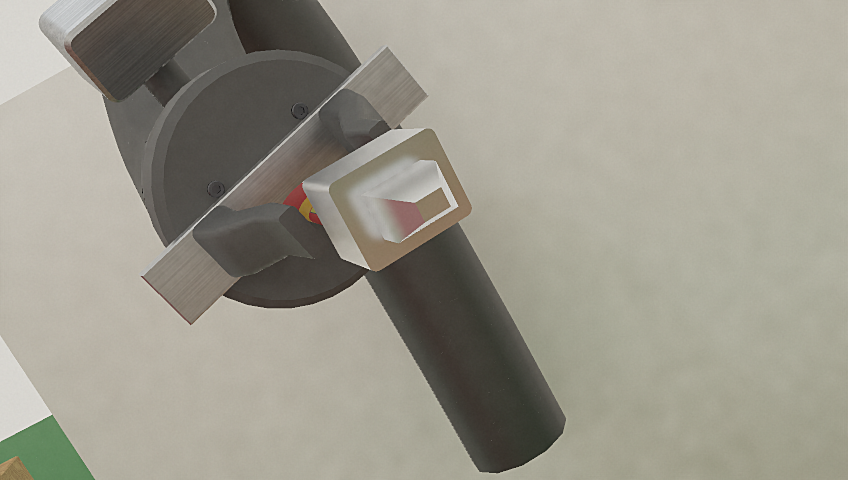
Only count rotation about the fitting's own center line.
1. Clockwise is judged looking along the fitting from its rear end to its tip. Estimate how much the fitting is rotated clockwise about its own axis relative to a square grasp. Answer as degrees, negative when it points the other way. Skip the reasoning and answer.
-14
